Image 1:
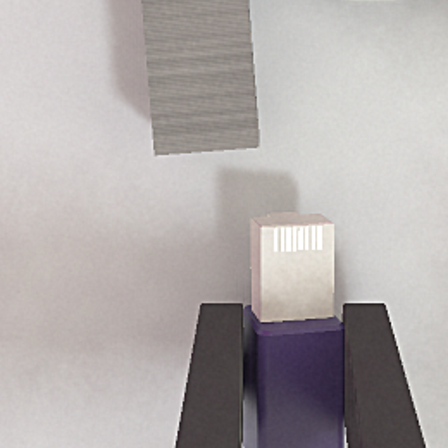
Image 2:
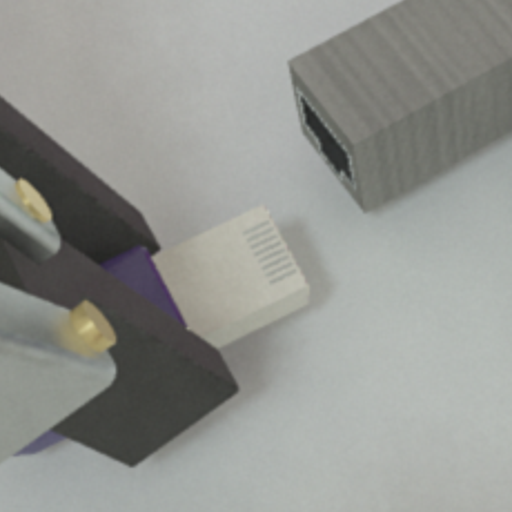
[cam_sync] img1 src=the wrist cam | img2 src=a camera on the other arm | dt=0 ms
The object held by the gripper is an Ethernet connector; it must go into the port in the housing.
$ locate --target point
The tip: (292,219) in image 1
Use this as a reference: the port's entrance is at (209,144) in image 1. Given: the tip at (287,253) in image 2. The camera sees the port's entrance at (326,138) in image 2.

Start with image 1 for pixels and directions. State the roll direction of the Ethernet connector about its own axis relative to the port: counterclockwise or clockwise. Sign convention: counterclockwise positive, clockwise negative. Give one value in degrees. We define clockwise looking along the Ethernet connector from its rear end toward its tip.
-13.2
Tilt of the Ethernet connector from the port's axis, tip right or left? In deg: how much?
right, 4.5°
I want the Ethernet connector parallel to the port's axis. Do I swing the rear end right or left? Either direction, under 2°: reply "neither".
right
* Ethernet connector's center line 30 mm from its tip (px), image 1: (291,408)
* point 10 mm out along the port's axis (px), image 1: (214,207)
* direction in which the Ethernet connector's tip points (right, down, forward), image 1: [0.00, -1.00, -0.04]
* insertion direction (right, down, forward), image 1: [-0.08, -1.00, -0.03]
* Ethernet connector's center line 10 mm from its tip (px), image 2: (212,290)
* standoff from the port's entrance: 13 mm
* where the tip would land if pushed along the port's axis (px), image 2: (377,203)
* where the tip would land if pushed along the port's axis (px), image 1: (285,138)
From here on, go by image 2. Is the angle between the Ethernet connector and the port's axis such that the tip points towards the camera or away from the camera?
towards
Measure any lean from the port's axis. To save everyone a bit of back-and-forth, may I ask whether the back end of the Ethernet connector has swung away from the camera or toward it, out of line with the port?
Away
